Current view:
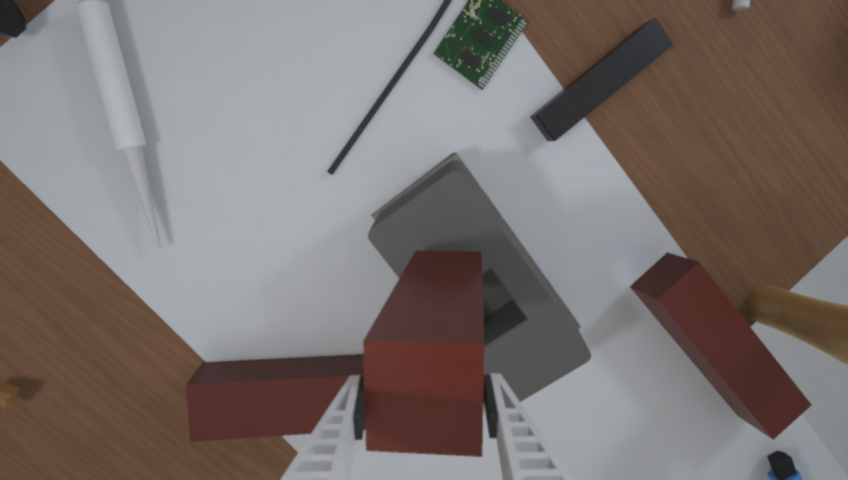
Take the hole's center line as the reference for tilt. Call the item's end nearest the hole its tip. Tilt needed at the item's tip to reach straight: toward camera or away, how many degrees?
Toward, 6°

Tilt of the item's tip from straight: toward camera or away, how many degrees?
Away, 6°

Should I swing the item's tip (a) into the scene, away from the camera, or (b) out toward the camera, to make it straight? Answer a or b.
b

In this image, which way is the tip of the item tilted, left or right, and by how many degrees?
Right, 2 degrees

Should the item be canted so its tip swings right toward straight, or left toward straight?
Left

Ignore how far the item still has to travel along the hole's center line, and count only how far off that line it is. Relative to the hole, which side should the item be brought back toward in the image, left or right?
Right

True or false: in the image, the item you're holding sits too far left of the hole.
True

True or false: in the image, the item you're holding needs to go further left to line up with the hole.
False

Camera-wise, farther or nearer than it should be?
Nearer

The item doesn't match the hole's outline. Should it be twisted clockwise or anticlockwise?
anticlockwise

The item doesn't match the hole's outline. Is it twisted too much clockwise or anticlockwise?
clockwise

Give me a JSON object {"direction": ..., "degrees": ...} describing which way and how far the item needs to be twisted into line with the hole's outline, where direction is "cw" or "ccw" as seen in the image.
{"direction": "ccw", "degrees": 36}
